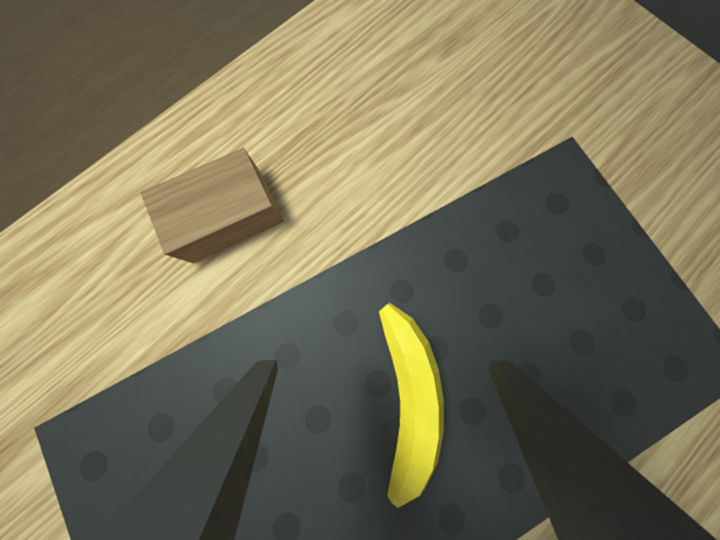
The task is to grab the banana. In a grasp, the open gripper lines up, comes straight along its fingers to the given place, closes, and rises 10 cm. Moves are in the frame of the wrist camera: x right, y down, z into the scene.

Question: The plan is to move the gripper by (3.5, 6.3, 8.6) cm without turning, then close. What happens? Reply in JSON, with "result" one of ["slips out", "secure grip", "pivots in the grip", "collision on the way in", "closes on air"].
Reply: {"result": "secure grip"}
